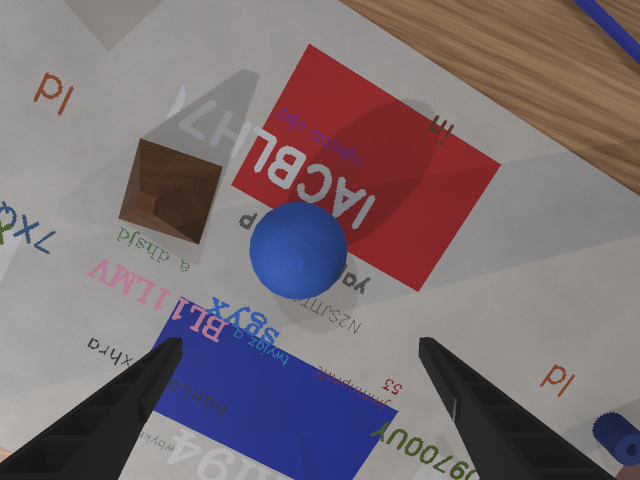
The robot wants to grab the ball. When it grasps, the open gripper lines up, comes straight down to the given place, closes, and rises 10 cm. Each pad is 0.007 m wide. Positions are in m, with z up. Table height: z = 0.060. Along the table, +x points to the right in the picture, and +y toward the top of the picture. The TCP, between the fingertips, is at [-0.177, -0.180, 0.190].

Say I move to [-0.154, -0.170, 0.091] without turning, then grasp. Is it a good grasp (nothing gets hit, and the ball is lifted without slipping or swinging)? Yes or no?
No

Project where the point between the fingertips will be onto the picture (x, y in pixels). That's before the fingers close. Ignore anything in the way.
[347, 248]

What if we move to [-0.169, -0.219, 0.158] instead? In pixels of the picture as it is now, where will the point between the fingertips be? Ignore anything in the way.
[323, 403]

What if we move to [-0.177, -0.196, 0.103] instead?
[302, 304]
